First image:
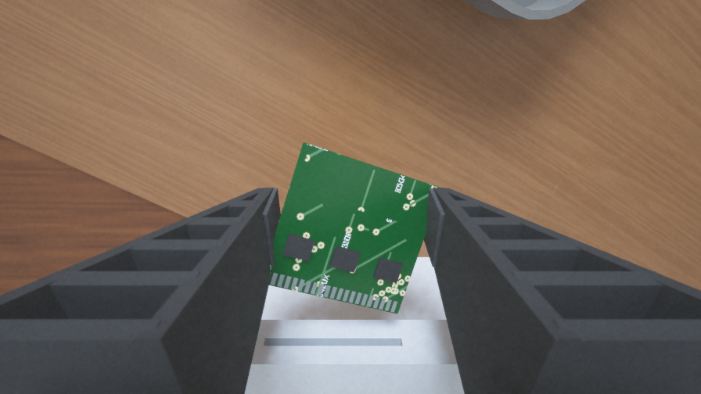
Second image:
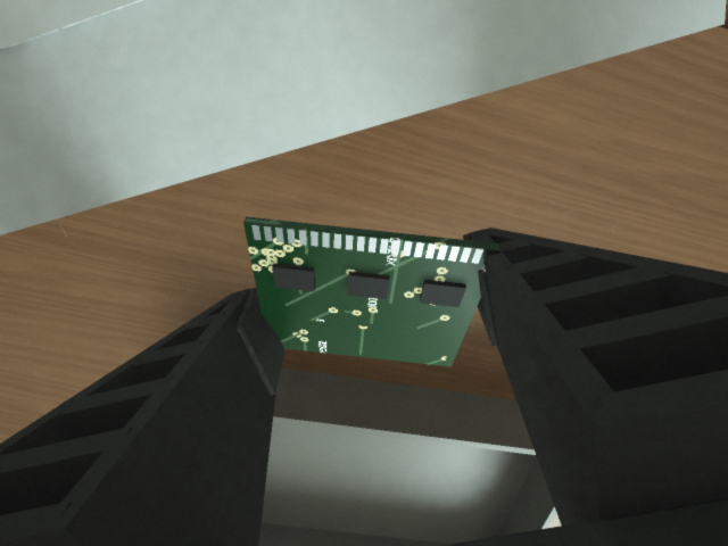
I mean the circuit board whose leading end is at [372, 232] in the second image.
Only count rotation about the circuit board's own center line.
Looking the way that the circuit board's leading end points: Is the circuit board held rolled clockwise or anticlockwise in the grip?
anticlockwise
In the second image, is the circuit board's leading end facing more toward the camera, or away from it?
toward
